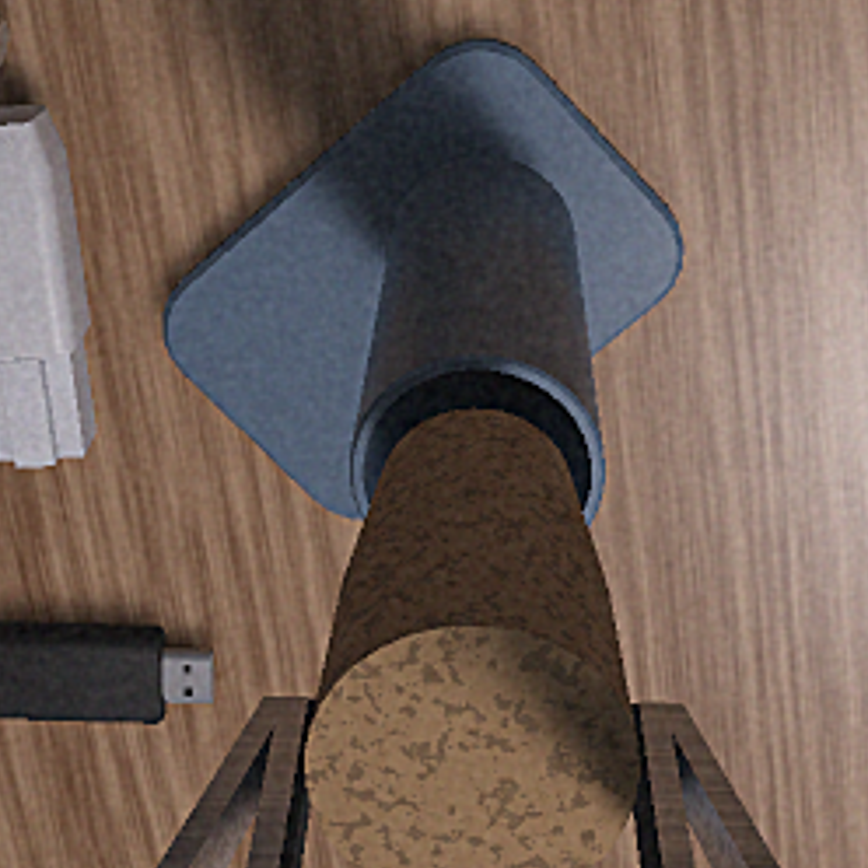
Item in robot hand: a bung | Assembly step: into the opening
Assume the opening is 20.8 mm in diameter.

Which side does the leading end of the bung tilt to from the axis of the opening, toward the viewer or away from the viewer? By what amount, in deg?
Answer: toward, 0.8°
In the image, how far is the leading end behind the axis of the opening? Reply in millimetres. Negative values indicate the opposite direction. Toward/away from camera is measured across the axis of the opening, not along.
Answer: -4.4
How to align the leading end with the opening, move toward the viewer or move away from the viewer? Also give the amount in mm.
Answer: away, 4.4 mm
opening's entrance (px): [477, 474]
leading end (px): [476, 496]
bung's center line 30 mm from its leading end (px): [472, 731]
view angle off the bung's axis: 29.8°
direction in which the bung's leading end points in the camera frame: [0.01, -0.30, 0.95]
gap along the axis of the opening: 11.9 mm
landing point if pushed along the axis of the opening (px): [477, 430]
